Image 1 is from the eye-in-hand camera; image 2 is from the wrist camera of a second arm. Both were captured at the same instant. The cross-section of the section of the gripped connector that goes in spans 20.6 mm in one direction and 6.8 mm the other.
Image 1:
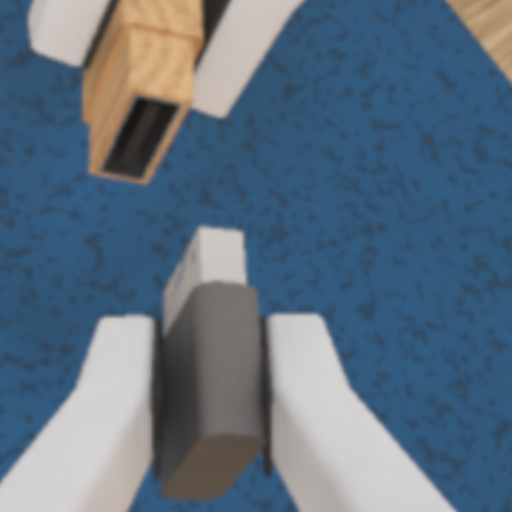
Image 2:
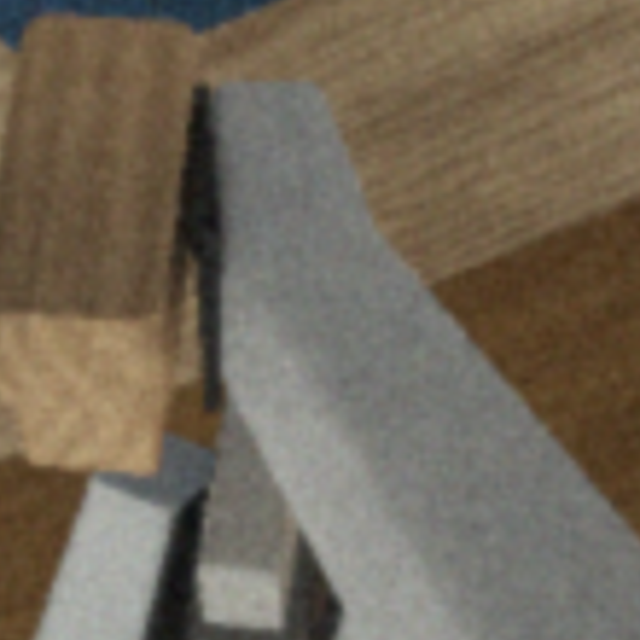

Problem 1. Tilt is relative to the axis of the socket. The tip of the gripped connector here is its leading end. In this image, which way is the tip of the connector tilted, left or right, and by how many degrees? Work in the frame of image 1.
Left, 2 degrees

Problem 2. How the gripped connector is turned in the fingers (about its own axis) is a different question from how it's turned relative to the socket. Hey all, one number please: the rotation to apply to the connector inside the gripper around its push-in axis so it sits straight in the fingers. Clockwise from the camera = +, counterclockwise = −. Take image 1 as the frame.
-17°

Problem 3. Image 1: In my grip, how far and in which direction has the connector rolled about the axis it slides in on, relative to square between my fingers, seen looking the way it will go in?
17° clockwise

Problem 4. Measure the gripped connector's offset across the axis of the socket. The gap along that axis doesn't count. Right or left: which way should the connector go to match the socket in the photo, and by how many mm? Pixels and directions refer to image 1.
Left, 10 mm

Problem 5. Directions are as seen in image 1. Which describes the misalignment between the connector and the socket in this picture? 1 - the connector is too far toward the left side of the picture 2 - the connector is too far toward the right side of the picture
2

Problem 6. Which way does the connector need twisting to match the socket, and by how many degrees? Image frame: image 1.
Clockwise, 3°

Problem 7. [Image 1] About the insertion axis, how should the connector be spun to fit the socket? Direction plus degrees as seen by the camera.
CW 3°

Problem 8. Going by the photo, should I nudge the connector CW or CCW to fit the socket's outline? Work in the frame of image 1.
Nudge it 3° CW.

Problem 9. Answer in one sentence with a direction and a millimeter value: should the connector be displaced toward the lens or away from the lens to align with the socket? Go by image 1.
It should be displaced 5 mm toward the lens.

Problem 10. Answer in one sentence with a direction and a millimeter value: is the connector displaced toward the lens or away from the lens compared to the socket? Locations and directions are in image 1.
It is displaced 5 mm away from the lens.

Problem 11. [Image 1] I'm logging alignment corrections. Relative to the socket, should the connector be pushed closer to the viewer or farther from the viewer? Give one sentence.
It should be pushed closer to the viewer.
